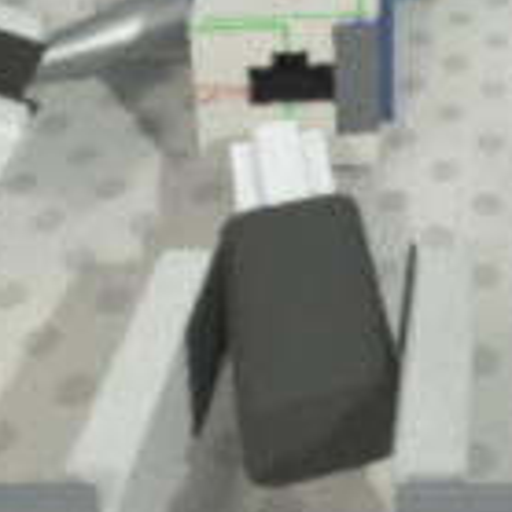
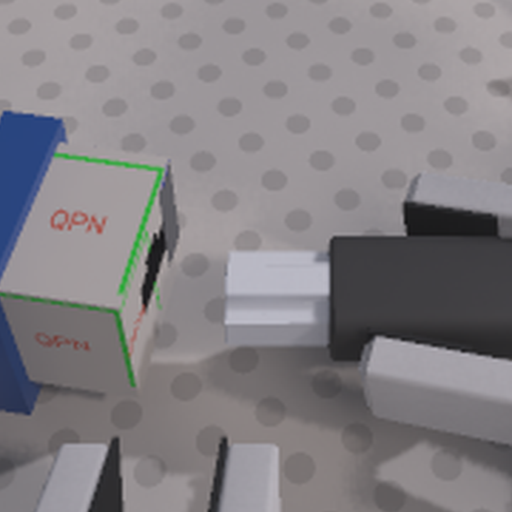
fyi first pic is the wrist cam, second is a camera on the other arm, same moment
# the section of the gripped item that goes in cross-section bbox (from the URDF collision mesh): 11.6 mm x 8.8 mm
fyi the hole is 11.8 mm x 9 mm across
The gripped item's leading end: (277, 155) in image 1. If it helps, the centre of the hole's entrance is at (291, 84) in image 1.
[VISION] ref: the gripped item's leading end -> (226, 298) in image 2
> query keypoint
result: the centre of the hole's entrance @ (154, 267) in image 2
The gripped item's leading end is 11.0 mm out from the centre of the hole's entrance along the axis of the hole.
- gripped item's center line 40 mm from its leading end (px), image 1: (322, 412)
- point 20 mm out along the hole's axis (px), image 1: (283, 183)
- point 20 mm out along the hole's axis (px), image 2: (289, 287)
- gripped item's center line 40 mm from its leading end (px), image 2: (499, 297)
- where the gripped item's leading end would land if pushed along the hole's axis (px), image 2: (153, 287)
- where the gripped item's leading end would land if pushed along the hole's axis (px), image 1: (282, 103)
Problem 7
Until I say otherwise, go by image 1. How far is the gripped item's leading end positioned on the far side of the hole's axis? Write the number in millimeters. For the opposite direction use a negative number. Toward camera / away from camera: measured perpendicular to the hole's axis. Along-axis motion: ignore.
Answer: 3.3
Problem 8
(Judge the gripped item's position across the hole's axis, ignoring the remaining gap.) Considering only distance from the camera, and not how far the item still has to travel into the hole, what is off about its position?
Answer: It is too far from the camera
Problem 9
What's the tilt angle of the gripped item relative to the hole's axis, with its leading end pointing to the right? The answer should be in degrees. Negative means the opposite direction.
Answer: -10
